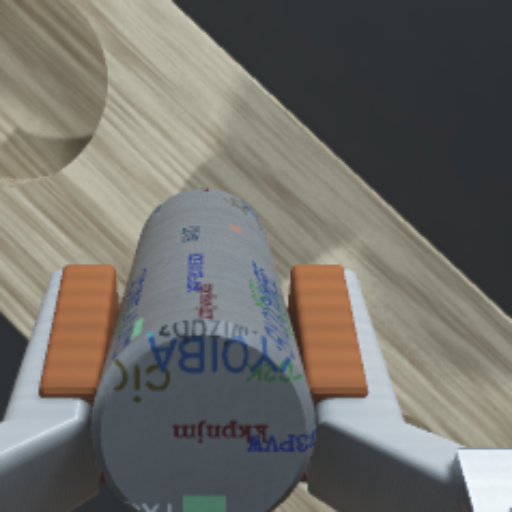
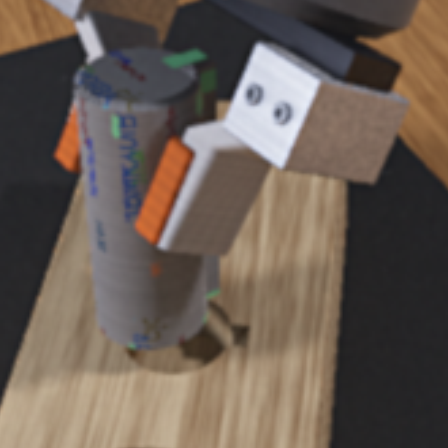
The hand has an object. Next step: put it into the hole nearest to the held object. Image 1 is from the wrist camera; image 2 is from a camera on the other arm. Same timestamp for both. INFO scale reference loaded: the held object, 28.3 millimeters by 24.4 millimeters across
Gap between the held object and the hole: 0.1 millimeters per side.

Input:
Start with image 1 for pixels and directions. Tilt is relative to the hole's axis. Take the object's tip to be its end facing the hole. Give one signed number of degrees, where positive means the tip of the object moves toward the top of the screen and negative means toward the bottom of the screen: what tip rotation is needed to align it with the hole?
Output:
-6

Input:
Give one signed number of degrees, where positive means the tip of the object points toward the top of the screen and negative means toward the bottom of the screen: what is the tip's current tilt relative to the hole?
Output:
6

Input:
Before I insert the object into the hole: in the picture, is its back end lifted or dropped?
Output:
Dropped

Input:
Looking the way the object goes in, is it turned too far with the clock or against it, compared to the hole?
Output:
Against it

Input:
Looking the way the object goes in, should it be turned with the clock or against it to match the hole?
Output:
With it

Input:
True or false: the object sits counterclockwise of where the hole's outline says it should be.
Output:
True.

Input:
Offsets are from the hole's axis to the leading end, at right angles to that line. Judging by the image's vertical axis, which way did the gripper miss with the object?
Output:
Up

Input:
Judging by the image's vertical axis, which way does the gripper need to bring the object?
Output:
Down

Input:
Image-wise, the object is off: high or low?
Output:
High

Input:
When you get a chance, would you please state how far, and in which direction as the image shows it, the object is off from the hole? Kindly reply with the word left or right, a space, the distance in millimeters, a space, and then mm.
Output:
right 2 mm

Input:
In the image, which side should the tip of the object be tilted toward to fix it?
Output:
Right

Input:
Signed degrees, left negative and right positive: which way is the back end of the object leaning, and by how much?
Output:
+3°

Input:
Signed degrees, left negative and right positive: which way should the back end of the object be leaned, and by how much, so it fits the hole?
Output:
-3°
